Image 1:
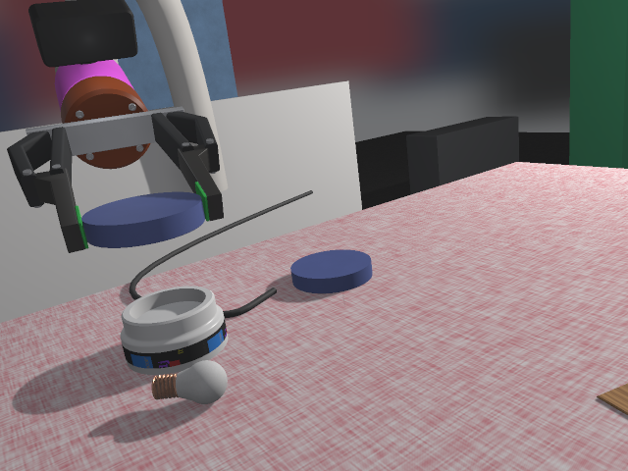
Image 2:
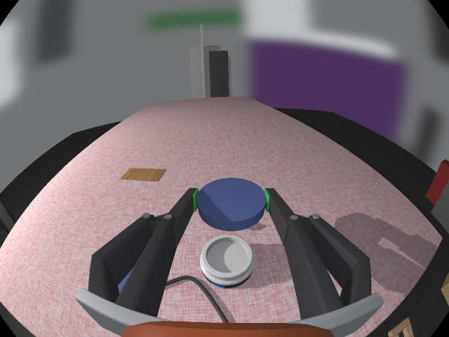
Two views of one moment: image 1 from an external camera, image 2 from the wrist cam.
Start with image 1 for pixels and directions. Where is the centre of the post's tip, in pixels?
(168, 303)
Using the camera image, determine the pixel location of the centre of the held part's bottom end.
(147, 228)
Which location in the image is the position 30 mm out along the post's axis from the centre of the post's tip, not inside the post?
(157, 255)
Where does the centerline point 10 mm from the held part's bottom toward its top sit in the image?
(143, 209)
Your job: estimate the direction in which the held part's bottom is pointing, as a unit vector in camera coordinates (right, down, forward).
[0.10, 0.94, 0.32]
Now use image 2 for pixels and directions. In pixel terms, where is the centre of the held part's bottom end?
(231, 205)
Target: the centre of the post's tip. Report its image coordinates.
(227, 254)
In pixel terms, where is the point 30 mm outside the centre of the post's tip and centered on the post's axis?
(226, 238)
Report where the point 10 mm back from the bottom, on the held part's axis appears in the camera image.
(231, 197)
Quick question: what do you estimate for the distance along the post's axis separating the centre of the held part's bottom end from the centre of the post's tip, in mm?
51.8
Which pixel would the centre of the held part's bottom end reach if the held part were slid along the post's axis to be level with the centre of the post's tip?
(231, 238)
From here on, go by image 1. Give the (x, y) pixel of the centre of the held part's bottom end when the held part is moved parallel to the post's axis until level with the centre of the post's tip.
(167, 317)
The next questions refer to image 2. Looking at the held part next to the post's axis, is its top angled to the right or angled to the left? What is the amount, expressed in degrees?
1° left
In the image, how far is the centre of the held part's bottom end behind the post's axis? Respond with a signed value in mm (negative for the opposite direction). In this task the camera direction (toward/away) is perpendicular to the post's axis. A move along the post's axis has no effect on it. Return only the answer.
20.6
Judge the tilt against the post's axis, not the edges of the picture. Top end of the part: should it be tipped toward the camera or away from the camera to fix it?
toward
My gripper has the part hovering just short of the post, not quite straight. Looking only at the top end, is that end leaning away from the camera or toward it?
Away from the camera.
